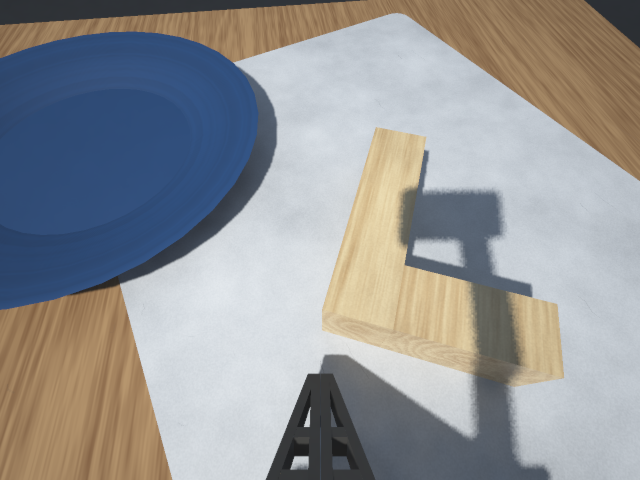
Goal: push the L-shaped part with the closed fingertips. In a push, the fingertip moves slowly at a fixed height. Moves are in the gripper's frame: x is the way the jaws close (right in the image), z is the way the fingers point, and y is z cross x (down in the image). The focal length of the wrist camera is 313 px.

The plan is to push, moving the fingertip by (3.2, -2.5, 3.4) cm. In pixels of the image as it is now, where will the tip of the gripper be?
(389, 280)

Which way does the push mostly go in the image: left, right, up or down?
up

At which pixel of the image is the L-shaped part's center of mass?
(403, 259)

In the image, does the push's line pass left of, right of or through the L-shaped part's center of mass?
Through it

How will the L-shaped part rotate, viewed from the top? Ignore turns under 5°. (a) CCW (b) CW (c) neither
c

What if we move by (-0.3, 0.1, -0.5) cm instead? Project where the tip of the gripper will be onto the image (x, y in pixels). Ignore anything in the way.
(312, 392)
